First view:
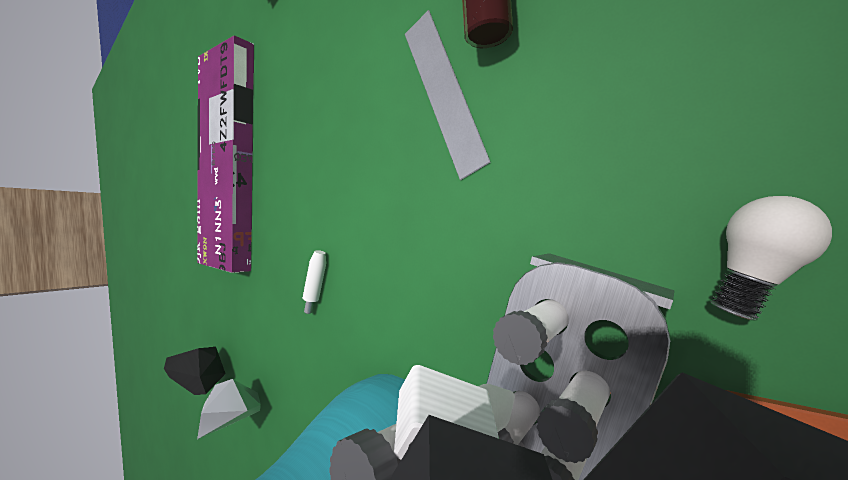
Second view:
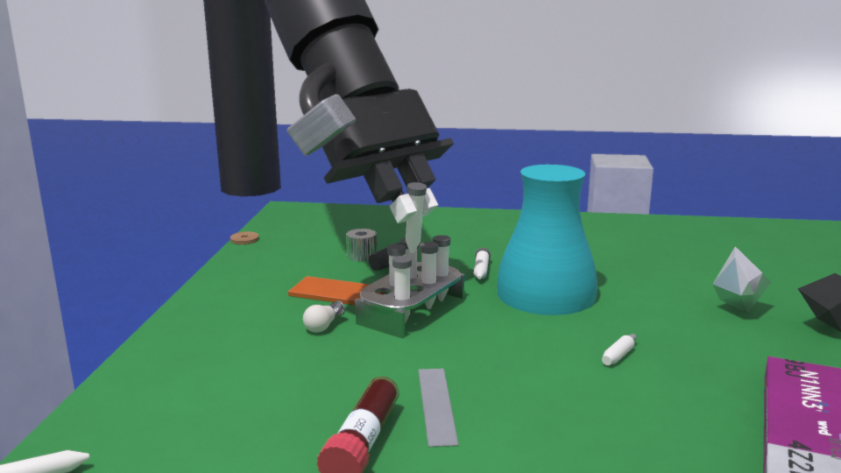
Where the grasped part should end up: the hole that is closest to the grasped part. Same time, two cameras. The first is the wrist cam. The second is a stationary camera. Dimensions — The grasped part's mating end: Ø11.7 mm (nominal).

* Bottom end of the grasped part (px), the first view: (510, 395)
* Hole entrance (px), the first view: (536, 363)
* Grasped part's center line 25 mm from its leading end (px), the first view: (458, 424)
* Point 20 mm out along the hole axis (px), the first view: (515, 383)
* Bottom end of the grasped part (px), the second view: (412, 252)
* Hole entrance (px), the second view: (416, 288)
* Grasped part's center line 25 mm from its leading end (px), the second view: (414, 223)
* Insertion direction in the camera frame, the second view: [0.00, 0.94, 0.34]
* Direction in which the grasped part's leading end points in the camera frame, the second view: [-0.07, 0.90, 0.44]
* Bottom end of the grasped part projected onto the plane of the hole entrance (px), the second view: (412, 288)
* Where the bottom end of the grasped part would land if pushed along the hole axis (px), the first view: (543, 363)

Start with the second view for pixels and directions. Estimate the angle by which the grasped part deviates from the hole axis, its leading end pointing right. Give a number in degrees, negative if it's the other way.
-4

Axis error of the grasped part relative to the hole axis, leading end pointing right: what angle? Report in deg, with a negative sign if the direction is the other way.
-4

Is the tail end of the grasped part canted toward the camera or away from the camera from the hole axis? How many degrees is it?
Toward, 6 degrees

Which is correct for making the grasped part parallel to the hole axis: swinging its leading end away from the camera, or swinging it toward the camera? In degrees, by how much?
Toward, 6 degrees

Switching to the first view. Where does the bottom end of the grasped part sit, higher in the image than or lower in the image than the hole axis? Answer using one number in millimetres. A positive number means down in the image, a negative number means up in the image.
-1

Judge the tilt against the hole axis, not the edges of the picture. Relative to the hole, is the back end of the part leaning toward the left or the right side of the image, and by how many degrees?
Toward the left side, 6 degrees

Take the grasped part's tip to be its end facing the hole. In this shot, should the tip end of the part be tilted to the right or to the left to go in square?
It should be tilted to the left.
